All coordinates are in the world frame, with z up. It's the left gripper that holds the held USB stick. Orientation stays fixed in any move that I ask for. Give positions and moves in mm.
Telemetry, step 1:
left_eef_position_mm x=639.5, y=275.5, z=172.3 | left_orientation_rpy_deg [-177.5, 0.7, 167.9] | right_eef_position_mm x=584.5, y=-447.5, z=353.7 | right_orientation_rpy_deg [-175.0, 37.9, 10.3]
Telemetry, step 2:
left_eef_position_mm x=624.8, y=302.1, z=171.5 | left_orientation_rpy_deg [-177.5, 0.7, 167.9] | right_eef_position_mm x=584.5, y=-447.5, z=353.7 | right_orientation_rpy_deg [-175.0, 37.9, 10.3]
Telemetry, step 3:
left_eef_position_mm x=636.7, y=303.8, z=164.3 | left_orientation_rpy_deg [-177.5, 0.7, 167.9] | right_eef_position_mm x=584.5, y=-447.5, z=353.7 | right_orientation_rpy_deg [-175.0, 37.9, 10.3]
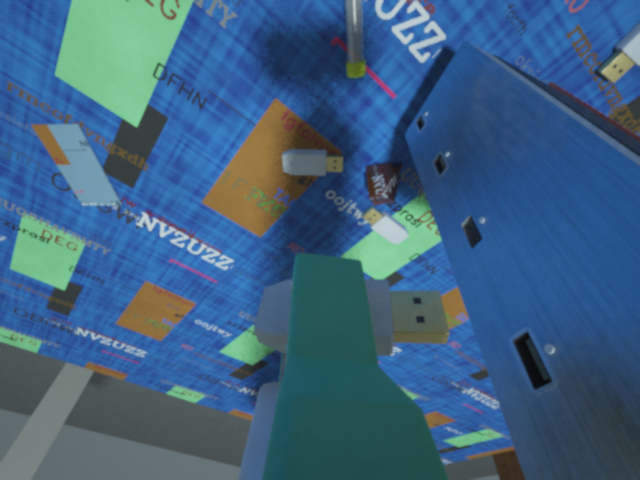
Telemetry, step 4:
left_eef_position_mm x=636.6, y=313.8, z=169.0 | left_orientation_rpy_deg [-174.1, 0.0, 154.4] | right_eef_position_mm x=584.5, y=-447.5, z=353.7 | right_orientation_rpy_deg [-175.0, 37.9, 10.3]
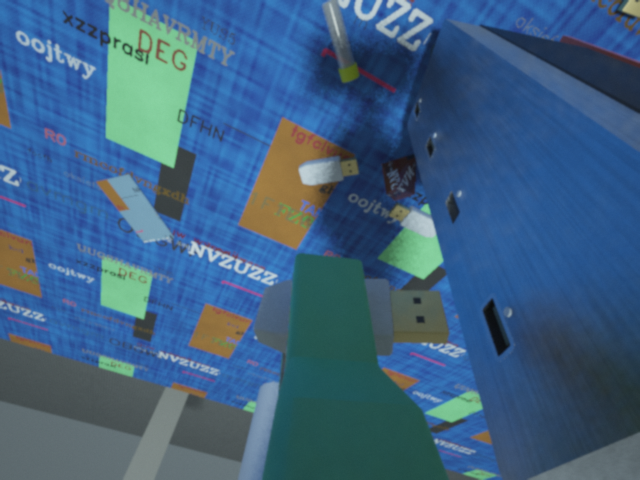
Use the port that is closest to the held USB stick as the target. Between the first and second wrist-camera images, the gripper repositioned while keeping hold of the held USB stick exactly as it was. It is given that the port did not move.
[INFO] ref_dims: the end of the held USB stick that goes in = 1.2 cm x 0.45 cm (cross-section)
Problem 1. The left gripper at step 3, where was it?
x=636.7, y=303.8, z=164.3
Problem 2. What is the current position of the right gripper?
x=584.5, y=-447.5, z=353.7
